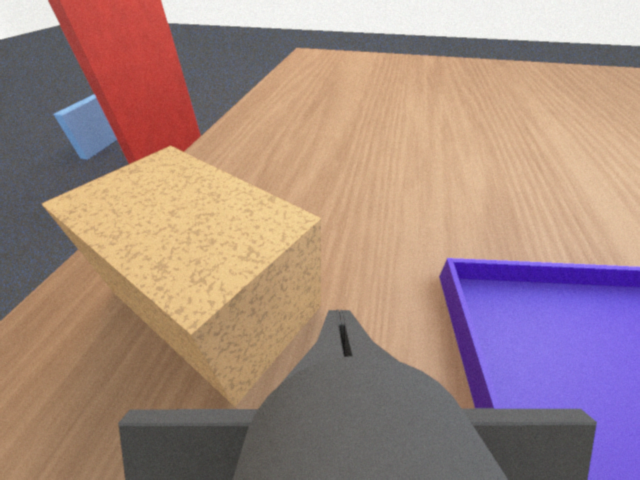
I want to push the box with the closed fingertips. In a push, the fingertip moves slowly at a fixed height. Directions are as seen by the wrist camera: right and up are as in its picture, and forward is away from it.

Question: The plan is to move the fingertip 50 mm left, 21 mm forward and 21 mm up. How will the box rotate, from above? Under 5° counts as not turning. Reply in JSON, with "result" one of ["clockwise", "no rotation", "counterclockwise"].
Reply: {"result": "no rotation"}
